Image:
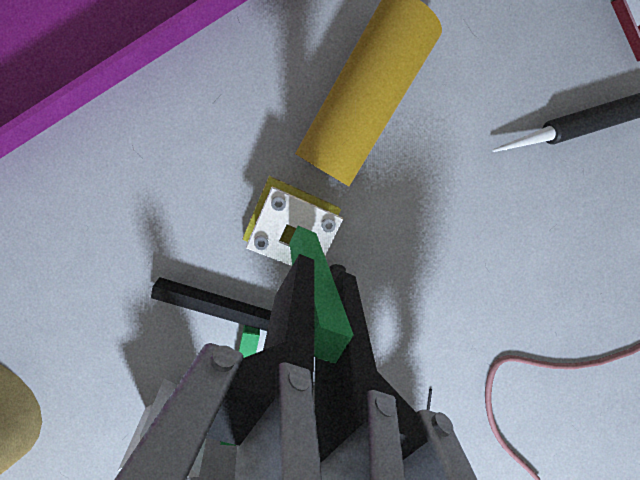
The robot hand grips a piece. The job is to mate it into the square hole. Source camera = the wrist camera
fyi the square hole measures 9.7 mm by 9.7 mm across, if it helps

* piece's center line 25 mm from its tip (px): [307, 258]
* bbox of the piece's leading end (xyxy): [291, 226, 314, 248]

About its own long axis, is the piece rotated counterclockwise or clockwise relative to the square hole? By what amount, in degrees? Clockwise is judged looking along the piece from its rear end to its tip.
0°
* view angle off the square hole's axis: 17°
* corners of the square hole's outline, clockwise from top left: [286, 223], [305, 231], [296, 249], [278, 242]

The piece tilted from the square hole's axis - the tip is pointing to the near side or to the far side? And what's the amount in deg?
3° to the near side

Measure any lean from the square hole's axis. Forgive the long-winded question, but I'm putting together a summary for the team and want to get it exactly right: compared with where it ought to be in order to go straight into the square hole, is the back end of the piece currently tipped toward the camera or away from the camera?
Away
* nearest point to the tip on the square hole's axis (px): [292, 238]
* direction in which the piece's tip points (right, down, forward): [-0.11, -0.34, 0.94]

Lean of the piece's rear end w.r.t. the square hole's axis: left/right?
left

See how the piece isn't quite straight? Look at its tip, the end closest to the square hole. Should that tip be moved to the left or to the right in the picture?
Left
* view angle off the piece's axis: 20°
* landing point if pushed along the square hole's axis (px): [302, 236]
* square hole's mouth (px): [291, 237]
